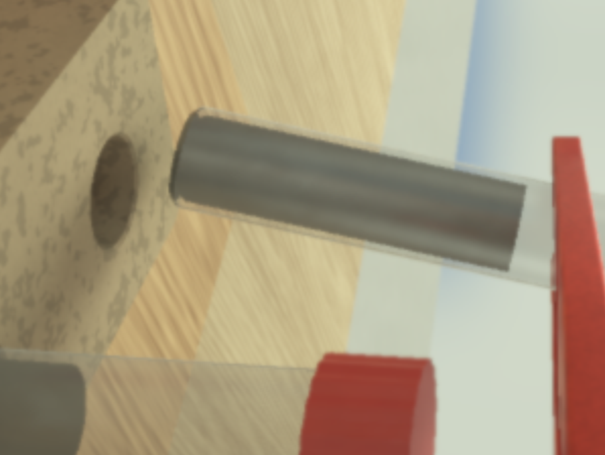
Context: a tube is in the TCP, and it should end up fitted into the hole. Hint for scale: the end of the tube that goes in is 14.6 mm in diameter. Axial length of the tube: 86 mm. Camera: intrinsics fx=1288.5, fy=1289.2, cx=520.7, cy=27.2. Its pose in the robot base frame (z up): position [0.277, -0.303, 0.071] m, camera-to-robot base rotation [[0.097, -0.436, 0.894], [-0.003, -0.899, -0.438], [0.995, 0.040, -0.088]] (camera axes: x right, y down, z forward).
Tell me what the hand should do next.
Swing the tube's back end 9° up in the image and 7° closer to the camera, pivoting on its tip. Move the tube 5.5 mm down in the image and 9.3 mm closer to the camera. Then slide it straight in.
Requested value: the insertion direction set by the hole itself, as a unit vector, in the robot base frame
[0.00, 0.00, -1.00]
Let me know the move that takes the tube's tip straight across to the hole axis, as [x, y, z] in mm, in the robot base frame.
[-10.8, 0.6, 0.0]
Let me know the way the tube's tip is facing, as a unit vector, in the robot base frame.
[-0.01, 0.20, -0.98]
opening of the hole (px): (115, 192)
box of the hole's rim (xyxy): [91, 135, 137, 249]
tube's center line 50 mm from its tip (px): (532, 231)
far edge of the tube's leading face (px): (194, 155)
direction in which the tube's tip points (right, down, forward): [-0.98, -0.22, -0.01]
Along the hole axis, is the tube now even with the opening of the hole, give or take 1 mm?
no
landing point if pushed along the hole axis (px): (144, 153)
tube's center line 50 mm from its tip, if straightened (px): (539, 173)
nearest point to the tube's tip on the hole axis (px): (157, 194)
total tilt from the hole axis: 12°
